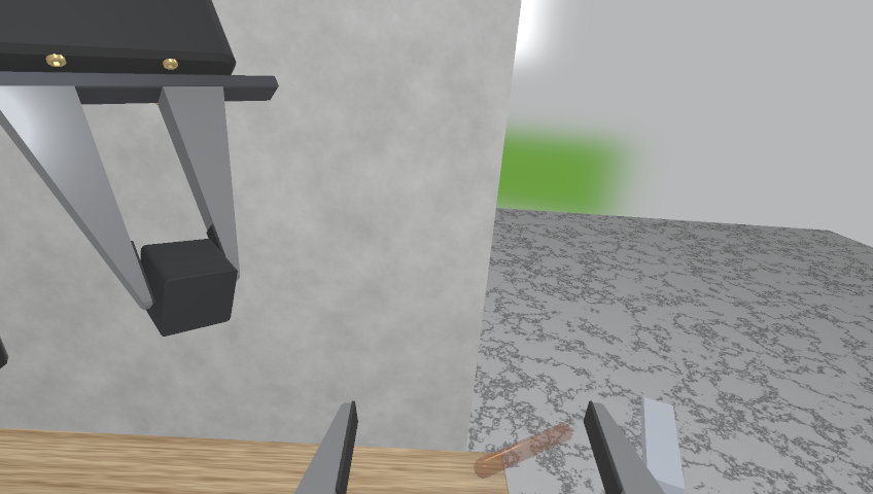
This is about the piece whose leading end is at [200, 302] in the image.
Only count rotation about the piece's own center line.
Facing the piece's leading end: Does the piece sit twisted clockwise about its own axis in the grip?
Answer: Yes
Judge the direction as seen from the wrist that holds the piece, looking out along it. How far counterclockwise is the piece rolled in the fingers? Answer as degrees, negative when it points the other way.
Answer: 8
